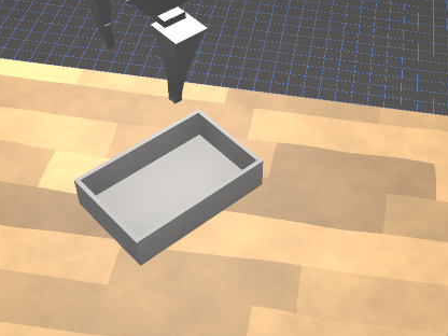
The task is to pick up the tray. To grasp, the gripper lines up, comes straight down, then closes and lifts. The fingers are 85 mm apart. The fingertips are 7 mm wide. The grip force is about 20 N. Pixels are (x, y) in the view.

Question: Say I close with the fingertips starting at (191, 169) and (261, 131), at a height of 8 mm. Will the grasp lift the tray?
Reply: Yes
